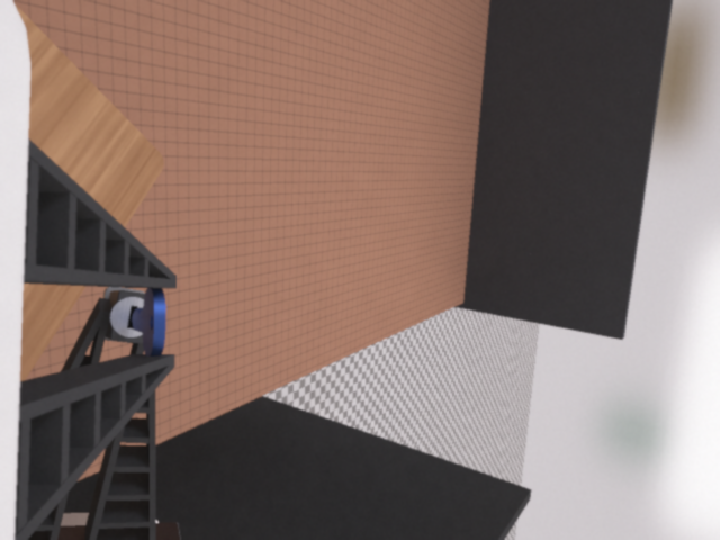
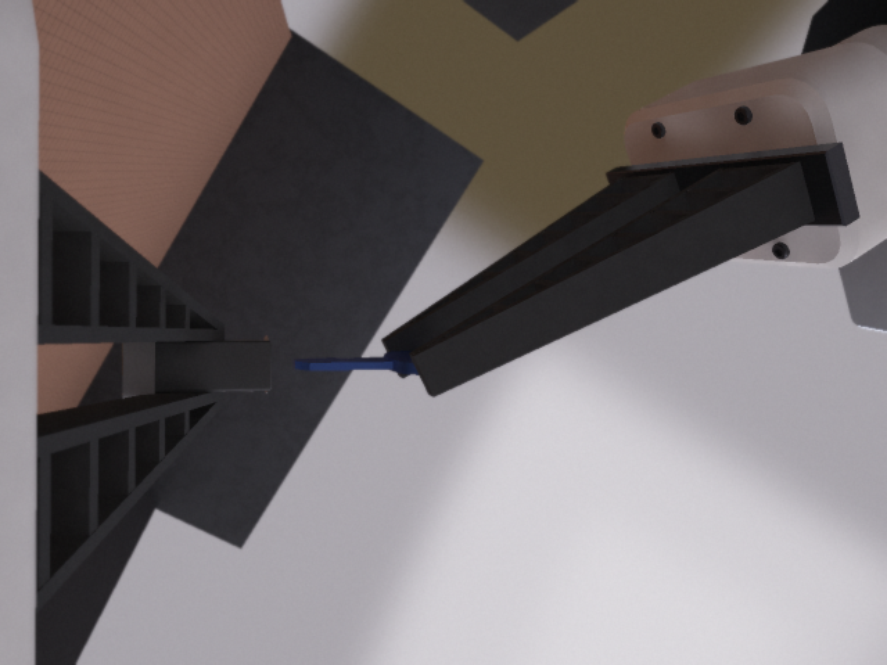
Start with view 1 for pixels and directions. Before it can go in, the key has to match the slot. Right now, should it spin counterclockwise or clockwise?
clockwise
